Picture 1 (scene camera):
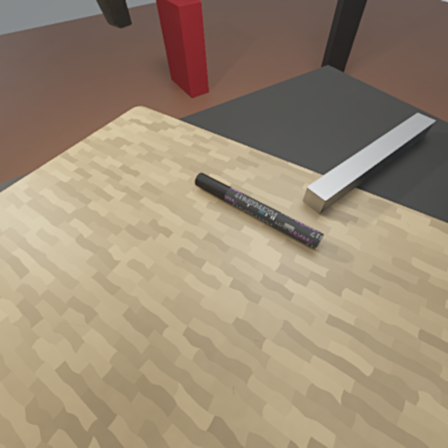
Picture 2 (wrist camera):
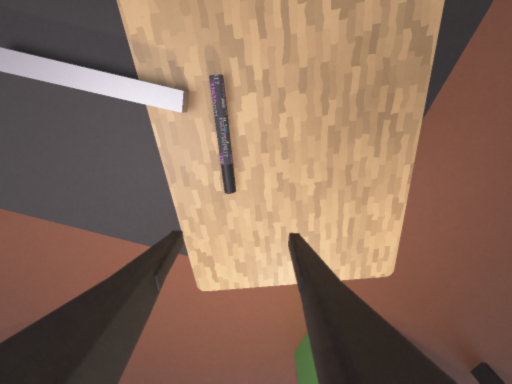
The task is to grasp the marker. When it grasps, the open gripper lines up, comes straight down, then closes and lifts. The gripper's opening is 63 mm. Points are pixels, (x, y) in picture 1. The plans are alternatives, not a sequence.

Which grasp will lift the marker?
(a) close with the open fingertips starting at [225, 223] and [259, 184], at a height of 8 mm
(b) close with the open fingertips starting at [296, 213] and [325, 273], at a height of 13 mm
(a)
